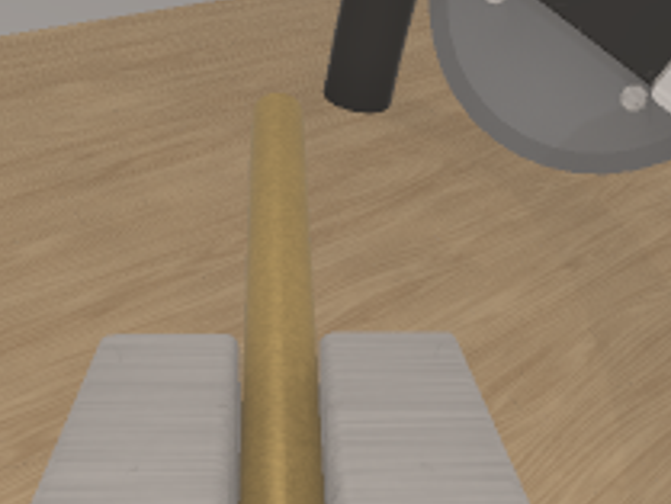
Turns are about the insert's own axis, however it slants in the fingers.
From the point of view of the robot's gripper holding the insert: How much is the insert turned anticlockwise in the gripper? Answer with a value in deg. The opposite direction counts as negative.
-4.6
